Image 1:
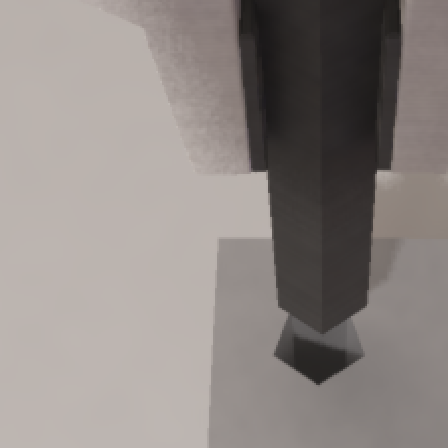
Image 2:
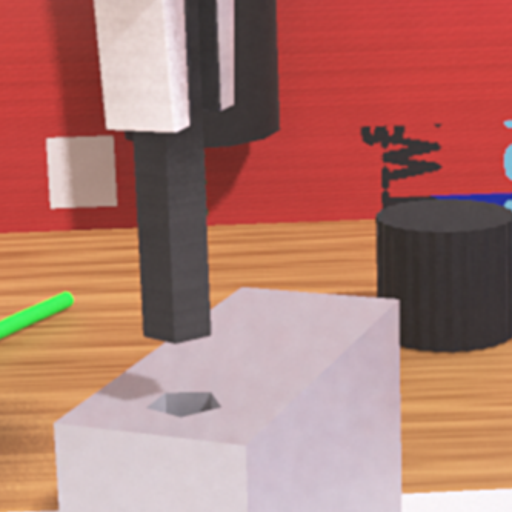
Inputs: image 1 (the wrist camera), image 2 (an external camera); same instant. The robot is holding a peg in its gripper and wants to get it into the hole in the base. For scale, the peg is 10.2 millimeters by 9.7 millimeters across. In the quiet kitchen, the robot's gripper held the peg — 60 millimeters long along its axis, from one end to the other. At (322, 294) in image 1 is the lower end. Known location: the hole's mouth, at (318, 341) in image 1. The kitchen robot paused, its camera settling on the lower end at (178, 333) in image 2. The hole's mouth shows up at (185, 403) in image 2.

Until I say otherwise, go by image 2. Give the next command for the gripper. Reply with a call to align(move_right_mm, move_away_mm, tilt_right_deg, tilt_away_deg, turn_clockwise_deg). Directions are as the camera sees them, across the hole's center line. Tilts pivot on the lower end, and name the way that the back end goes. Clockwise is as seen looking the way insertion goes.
align(0.5, -0.8, 0, 0, 1)
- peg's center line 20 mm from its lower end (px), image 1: (321, 199)
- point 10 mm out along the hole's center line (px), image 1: (318, 303)
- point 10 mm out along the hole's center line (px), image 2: (182, 339)
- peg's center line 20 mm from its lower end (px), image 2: (172, 203)
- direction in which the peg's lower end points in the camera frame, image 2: [0.04, 0.98, 0.21]
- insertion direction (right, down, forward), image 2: [0.04, 0.98, 0.21]
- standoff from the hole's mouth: 11 mm
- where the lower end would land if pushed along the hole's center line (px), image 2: (181, 401)
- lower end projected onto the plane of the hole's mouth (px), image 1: (322, 336)
